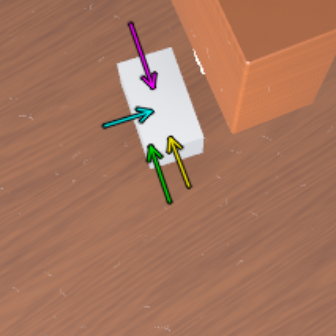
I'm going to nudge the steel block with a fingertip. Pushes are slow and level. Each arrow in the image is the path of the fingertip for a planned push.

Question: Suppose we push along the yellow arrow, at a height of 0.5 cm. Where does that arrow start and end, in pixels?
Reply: From (189, 186) to (170, 138)

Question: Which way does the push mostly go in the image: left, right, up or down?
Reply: up

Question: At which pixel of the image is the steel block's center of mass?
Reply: (160, 109)

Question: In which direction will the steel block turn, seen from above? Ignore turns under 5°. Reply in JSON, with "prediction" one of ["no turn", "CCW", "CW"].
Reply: {"prediction": "no turn"}
